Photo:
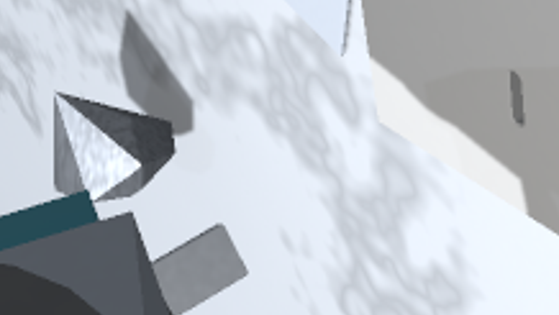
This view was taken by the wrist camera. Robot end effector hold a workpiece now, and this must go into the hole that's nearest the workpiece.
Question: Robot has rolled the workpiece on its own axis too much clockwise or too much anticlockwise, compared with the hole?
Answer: anticlockwise

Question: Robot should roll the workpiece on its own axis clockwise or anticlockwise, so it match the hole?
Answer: clockwise
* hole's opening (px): (515, 99)
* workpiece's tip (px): (234, 248)
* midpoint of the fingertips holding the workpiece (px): (45, 313)
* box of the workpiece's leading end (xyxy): [219, 222, 248, 274]
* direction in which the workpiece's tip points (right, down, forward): [0.84, -0.49, 0.24]
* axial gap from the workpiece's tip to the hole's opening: 23.9 mm
